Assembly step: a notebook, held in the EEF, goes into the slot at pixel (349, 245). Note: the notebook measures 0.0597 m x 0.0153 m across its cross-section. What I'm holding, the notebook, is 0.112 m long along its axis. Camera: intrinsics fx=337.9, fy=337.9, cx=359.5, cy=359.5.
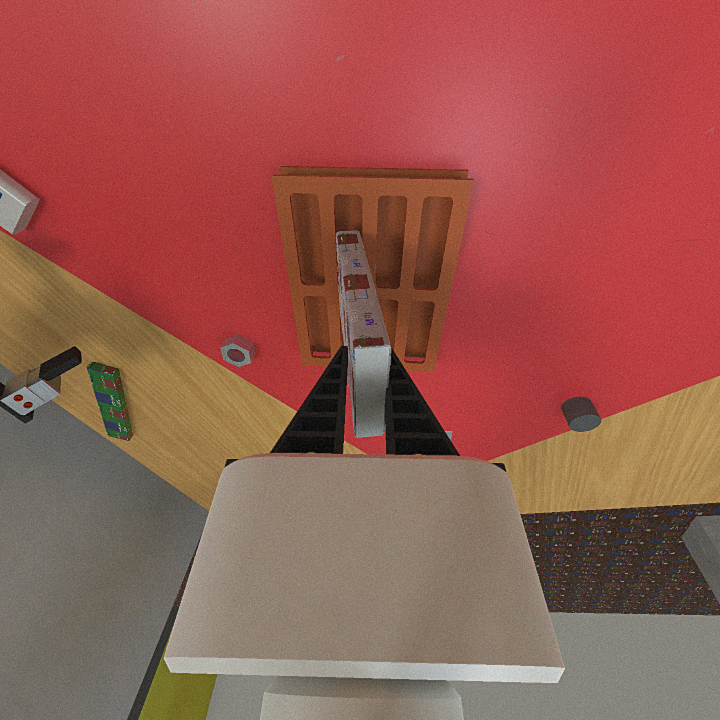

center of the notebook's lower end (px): [349, 274]
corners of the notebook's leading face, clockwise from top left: [335, 231], [360, 230], [360, 309], [339, 311]
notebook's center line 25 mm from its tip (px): [352, 293]
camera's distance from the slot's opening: 23.2 cm
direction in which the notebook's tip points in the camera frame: [-0.11, -0.67, 0.73]
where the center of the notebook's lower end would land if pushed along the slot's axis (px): [349, 272]

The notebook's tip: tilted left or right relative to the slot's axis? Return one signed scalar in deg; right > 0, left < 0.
-11

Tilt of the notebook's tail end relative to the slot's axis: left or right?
right

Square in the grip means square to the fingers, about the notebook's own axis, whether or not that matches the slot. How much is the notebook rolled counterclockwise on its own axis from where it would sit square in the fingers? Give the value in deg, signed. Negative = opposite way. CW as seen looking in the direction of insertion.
0

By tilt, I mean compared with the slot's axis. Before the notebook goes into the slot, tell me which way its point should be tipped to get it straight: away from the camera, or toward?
Toward

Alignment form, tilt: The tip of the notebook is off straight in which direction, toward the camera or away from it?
The tip is off straight by 3° away from the camera.

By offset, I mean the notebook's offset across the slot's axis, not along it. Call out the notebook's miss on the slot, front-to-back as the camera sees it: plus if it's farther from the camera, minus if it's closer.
+19 mm

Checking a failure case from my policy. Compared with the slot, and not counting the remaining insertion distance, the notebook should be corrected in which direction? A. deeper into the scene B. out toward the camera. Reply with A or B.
B
